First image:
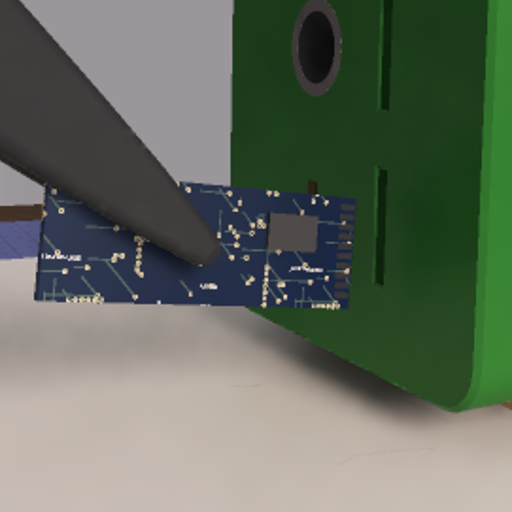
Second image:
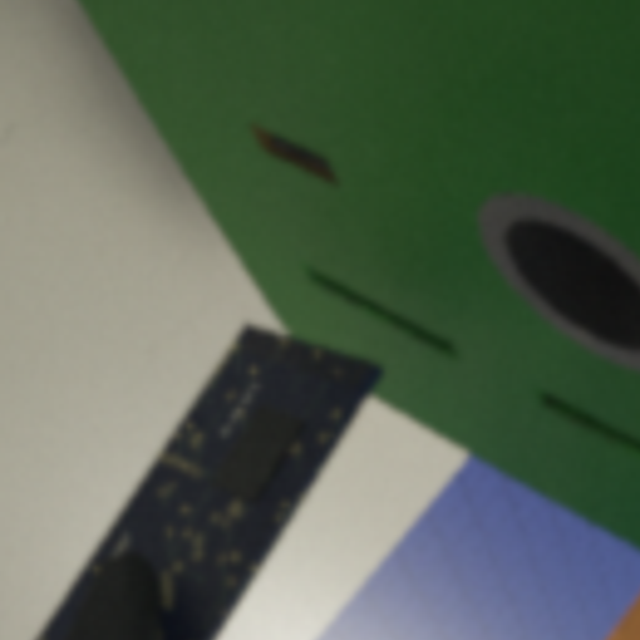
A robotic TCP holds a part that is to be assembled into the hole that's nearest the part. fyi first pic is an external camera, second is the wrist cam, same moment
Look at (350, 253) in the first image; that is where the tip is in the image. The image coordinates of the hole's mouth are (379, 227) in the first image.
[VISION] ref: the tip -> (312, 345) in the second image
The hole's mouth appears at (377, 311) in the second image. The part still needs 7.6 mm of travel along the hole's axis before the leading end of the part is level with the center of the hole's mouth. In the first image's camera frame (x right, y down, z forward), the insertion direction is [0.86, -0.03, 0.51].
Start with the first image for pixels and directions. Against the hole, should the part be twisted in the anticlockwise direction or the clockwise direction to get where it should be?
clockwise

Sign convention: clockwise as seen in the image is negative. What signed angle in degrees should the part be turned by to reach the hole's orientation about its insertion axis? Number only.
-7

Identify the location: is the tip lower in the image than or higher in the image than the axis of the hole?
Lower

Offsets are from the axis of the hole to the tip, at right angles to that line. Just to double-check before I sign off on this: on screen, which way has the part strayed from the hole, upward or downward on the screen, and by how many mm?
Downward, 4.9 mm

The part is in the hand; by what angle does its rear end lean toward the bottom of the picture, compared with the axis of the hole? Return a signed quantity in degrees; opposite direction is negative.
-7

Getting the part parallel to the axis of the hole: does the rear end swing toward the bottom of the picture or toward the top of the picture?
Down

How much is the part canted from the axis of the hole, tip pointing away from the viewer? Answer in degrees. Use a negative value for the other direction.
+4

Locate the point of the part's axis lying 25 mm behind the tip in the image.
(246, 247)

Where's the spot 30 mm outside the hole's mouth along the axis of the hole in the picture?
(252, 238)

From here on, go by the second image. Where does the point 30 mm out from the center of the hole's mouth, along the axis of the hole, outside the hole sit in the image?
(214, 498)

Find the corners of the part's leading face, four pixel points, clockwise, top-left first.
(246, 321), (379, 363), (385, 370), (252, 328)

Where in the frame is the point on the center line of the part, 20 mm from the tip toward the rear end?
(224, 480)

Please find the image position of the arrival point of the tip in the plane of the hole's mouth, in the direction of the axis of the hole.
(352, 300)

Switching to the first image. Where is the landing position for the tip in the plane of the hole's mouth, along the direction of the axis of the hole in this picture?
(381, 250)
